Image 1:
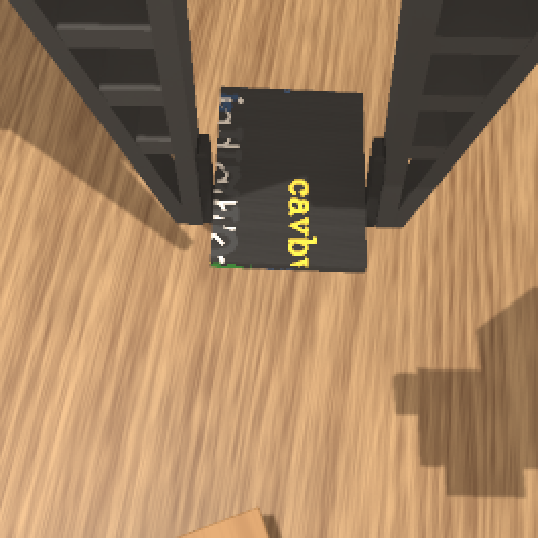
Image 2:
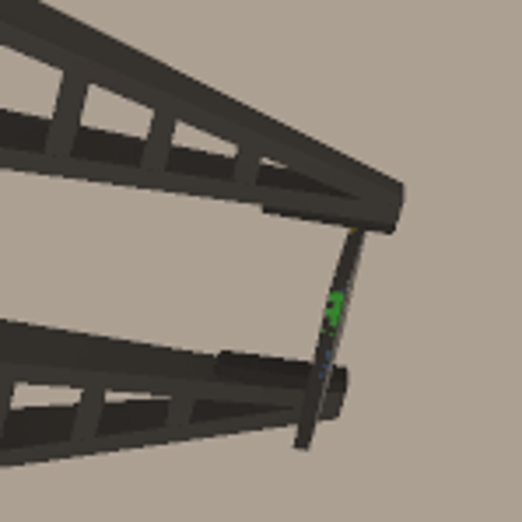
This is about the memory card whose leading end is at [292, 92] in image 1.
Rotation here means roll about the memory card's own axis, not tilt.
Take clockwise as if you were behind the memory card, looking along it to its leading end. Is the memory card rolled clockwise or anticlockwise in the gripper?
Clockwise

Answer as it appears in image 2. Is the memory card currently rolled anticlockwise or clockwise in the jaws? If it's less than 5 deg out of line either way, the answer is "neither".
neither

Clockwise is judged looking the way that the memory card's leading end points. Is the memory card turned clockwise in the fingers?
Yes
